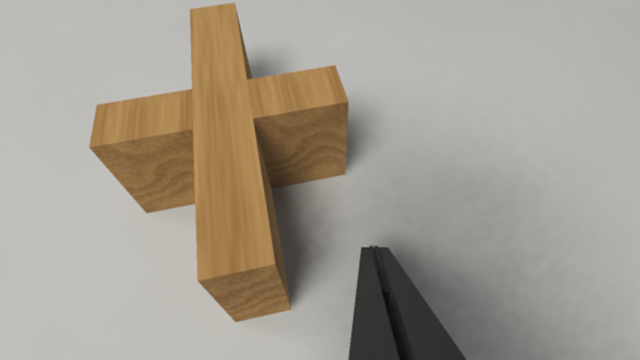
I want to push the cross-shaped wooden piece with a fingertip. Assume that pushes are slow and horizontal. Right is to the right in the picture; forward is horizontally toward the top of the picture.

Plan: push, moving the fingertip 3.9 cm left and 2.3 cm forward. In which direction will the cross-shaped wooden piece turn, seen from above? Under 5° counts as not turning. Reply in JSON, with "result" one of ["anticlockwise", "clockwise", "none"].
{"result": "clockwise"}
